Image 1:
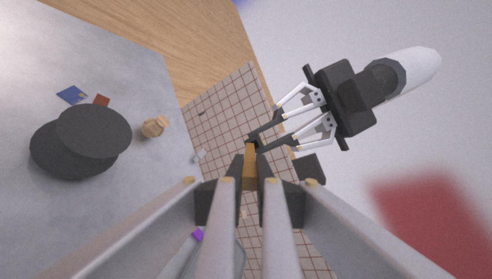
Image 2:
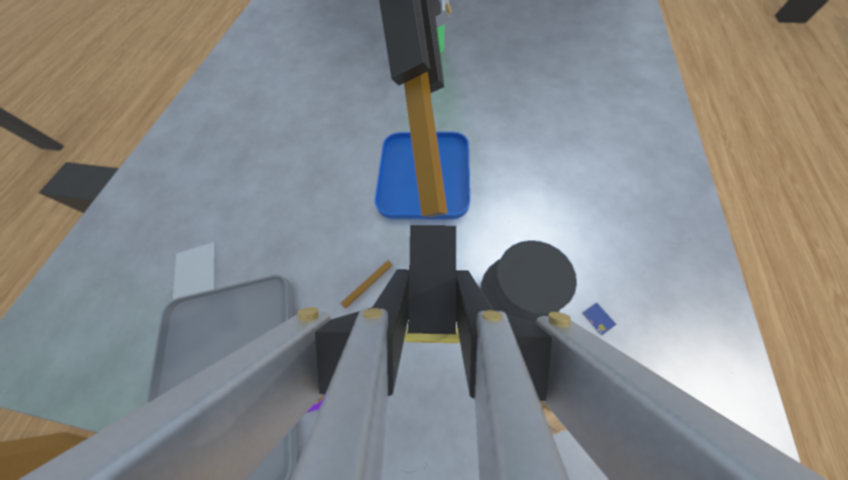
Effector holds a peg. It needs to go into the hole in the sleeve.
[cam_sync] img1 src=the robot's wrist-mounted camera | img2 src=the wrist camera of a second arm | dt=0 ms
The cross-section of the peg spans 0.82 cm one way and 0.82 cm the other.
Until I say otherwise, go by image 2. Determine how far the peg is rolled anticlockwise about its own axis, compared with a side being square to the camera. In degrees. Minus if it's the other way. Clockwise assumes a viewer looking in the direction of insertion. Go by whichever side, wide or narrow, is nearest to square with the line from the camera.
-25

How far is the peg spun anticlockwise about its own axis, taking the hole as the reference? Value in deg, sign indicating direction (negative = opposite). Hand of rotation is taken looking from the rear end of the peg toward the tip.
-27

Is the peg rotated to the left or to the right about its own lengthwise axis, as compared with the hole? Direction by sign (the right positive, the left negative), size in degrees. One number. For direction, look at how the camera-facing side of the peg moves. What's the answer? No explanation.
-27

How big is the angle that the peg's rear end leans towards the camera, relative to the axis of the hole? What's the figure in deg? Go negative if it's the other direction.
-1

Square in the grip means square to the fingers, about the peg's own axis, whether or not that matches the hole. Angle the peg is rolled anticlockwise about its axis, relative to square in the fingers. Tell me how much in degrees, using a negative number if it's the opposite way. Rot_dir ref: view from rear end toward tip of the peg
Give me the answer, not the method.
0

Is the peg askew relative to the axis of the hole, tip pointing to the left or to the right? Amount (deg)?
8° right

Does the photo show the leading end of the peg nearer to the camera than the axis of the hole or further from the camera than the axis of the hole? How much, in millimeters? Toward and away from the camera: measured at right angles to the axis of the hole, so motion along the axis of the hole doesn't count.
4 mm further
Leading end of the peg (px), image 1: (250, 146)
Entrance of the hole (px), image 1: (254, 145)
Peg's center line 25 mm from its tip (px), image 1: (249, 153)
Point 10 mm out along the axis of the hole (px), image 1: (253, 146)
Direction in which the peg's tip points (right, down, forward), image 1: [0.03, -0.19, 0.98]
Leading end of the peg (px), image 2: (434, 214)
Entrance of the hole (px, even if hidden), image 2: (433, 227)
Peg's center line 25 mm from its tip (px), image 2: (426, 157)
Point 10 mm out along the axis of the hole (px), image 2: (433, 203)
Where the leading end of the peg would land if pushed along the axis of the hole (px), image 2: (434, 228)
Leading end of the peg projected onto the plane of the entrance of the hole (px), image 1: (250, 146)
